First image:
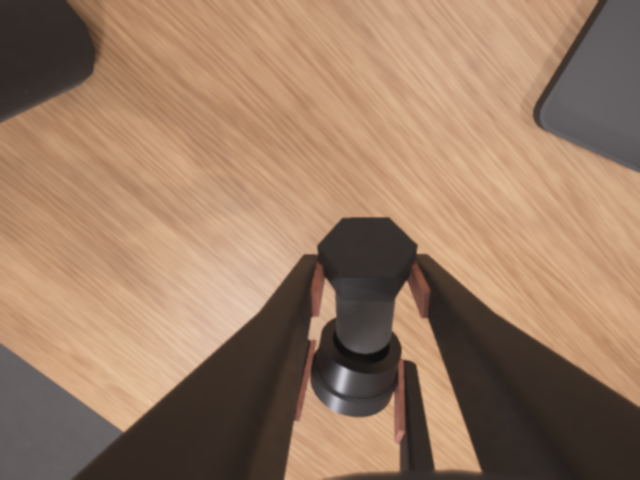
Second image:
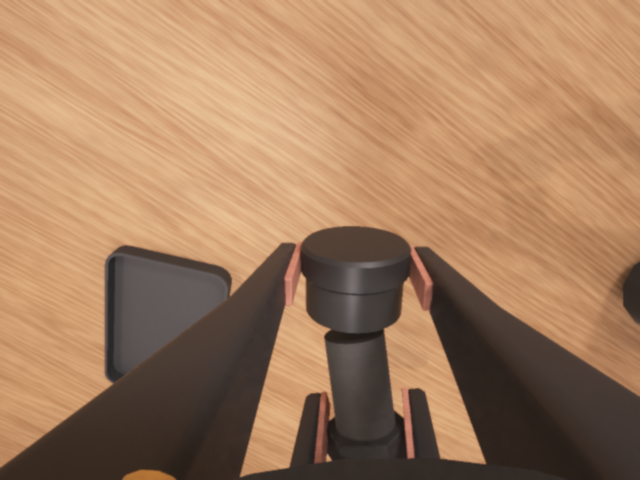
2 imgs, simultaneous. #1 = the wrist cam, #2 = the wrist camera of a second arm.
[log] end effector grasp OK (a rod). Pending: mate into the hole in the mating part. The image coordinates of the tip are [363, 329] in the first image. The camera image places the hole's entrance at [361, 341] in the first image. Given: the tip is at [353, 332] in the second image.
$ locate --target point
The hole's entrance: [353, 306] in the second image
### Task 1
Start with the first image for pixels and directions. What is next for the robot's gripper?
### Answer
Swing the rod's back end 7° right and 15° away from the camera, pivoting on its tip. Shift the rod 3 mm away from the camera. Then slide it straight in.
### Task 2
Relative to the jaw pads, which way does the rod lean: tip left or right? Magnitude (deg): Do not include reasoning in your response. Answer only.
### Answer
0°
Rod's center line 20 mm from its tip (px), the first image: [365, 295]
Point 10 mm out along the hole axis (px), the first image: [365, 322]
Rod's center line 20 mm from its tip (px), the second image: [360, 387]
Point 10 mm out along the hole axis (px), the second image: [352, 331]
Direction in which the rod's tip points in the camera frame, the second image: [-0.13, -0.99, -0.09]
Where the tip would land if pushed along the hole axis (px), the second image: [354, 310]
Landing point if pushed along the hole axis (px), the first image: [359, 346]
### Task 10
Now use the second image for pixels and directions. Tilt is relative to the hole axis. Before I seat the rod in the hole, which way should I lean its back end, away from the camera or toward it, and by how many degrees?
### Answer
Away from the camera, by 14 degrees.
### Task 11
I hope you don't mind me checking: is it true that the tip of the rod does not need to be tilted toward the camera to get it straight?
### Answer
No
